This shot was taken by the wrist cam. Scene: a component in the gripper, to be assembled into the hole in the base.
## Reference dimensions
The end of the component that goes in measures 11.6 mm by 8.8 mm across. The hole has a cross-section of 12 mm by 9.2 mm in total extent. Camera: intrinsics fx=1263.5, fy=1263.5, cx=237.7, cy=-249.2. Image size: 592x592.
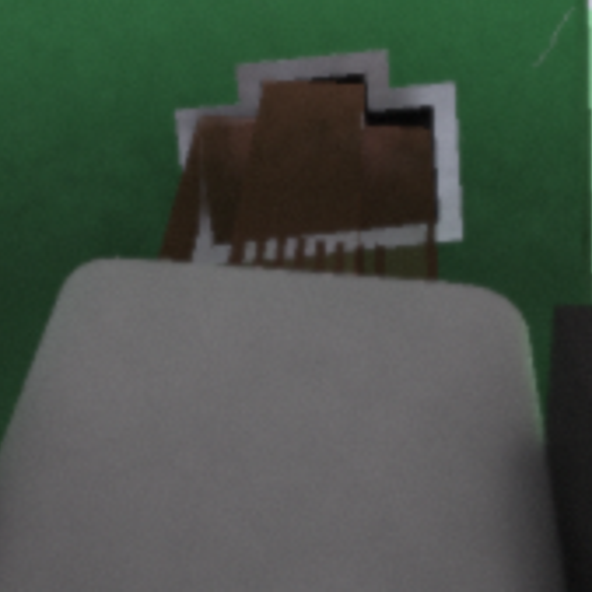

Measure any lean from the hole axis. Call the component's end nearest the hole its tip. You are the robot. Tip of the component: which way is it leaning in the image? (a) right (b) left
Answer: a

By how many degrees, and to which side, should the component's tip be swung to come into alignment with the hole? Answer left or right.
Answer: 9 degrees, left

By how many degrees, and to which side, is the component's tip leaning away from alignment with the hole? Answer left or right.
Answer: 9 degrees, right

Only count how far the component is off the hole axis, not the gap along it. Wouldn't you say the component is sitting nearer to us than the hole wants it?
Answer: Yes

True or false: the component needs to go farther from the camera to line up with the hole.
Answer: True

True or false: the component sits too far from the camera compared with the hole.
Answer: False

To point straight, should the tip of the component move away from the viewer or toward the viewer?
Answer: toward

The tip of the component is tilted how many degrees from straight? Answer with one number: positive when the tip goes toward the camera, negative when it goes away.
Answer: -2°

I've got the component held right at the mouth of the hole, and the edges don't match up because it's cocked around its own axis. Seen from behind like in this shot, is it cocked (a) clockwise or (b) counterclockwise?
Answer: a

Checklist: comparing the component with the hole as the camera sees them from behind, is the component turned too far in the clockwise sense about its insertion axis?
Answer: Yes
